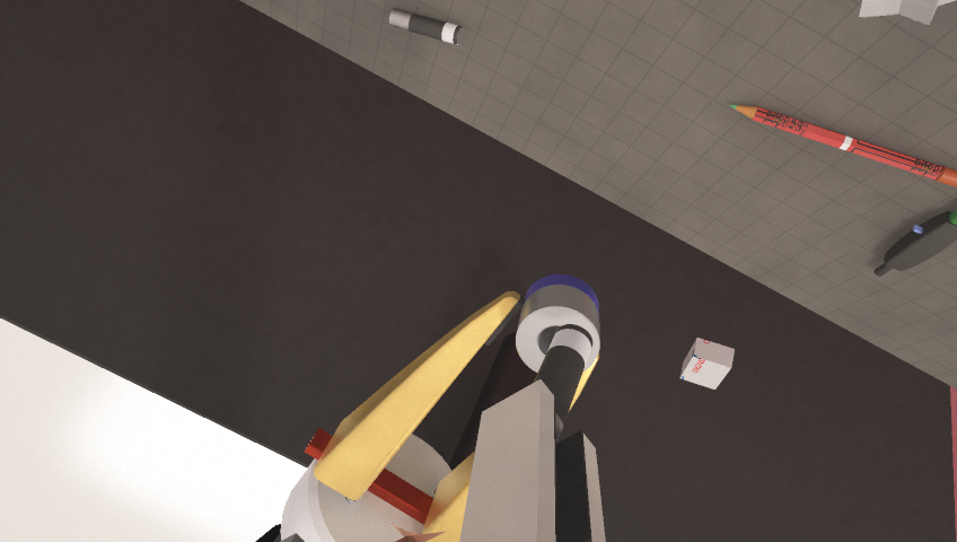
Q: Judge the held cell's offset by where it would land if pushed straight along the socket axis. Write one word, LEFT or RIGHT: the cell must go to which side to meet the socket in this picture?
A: LEFT
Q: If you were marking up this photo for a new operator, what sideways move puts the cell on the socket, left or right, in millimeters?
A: Left, 4.7 mm
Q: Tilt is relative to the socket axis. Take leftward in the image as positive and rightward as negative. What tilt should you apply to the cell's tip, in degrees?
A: 12°
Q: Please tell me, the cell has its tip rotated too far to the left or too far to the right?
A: Too far to the right.
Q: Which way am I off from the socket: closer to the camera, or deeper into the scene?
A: Closer to the camera.
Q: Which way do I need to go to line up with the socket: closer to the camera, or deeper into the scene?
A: Deeper into the scene.
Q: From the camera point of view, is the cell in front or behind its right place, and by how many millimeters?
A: In front, 9.9 mm
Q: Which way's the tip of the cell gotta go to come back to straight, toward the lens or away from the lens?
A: Away
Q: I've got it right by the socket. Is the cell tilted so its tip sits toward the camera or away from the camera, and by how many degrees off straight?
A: Tip toward the camera, 10°
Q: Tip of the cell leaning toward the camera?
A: Yes
